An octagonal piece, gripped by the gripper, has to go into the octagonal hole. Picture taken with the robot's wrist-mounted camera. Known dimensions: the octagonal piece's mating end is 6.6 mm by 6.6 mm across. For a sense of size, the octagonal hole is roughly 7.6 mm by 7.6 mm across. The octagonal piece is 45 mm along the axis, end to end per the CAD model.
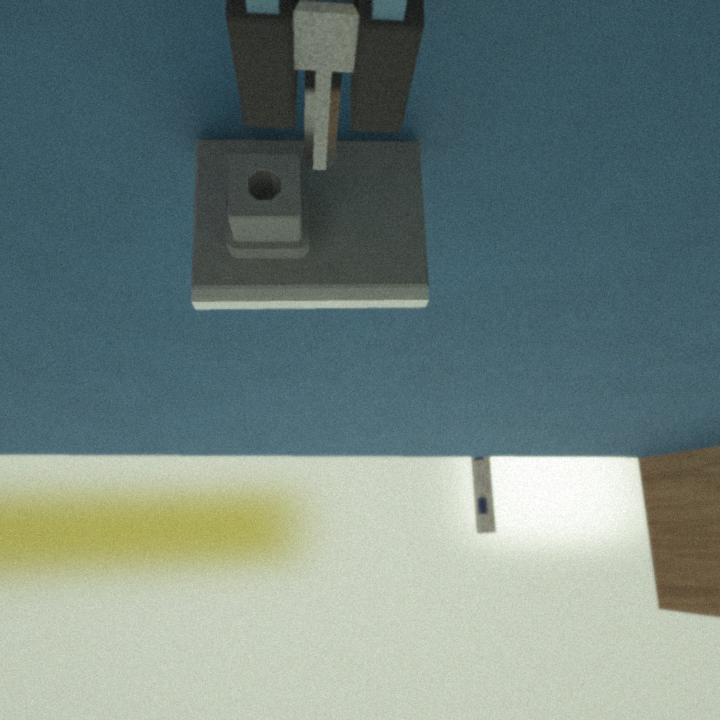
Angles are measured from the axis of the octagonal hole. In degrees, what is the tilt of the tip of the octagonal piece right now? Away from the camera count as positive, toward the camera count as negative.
-2°

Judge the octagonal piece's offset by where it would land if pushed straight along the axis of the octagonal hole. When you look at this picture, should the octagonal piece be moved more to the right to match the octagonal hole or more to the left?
left
